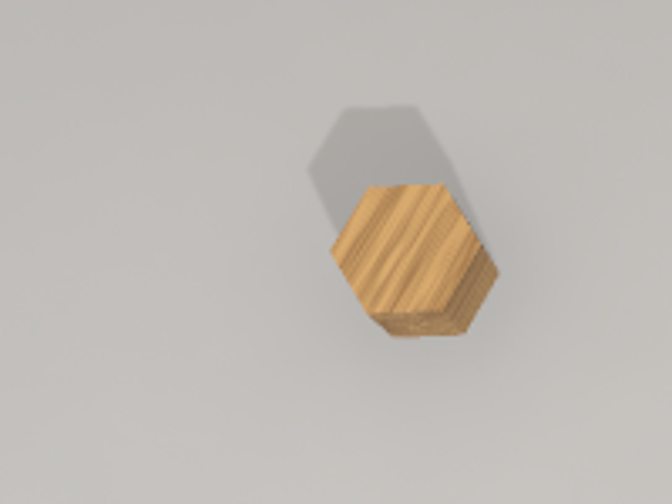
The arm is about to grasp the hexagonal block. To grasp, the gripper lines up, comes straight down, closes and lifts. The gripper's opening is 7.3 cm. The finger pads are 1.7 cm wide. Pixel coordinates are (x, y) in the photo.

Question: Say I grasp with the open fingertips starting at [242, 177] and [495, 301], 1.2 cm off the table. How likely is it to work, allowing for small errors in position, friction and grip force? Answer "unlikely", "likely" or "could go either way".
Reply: likely
